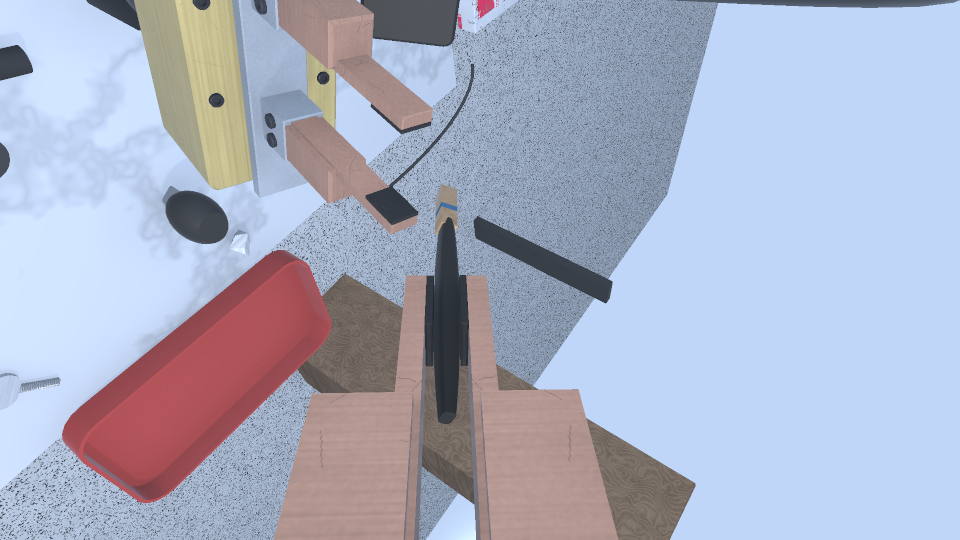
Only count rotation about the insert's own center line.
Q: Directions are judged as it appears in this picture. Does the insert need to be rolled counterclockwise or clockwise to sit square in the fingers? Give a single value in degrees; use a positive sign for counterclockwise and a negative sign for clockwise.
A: +21.8
